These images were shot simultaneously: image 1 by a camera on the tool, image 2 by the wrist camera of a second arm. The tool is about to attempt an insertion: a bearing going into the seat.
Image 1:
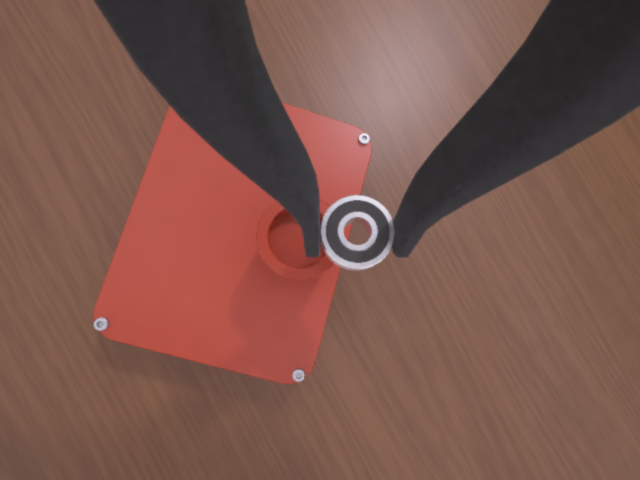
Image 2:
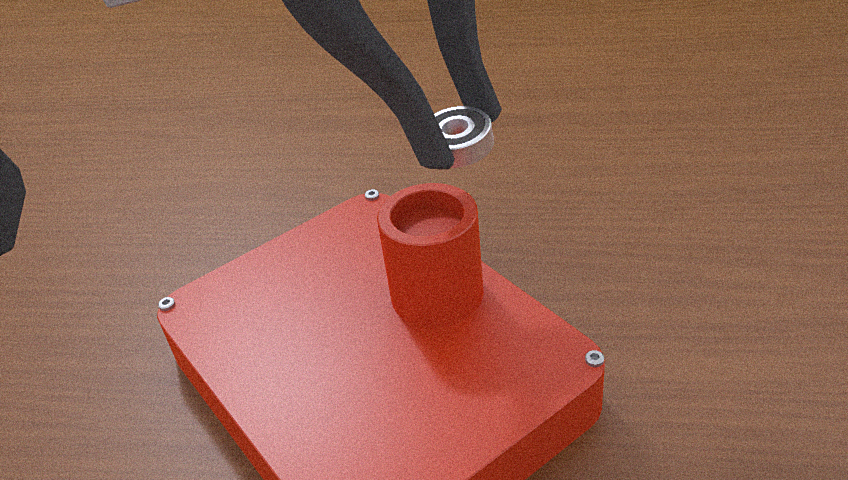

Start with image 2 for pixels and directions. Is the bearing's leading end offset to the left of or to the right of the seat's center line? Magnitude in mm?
right, 11 mm
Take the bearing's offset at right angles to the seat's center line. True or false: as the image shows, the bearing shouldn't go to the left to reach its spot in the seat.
False
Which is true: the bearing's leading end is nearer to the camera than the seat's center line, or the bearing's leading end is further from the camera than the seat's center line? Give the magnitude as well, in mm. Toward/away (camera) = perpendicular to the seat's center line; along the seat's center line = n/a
further, 11 mm
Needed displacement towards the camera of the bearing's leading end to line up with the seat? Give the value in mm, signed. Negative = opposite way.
11
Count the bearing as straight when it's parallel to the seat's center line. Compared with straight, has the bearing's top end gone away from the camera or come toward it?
Toward
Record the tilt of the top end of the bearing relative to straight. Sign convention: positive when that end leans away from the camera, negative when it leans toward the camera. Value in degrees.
-3°
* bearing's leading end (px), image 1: [355, 235]
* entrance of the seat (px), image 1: [300, 236]
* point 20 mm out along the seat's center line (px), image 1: [302, 225]
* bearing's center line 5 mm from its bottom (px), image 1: [357, 232]
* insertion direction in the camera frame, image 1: [-0.10, 0.10, 0.99]
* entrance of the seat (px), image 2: [426, 212]
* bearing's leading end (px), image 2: [458, 145]
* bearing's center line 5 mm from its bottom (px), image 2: [456, 131]
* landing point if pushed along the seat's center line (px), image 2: [462, 185]
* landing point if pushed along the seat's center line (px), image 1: [346, 241]
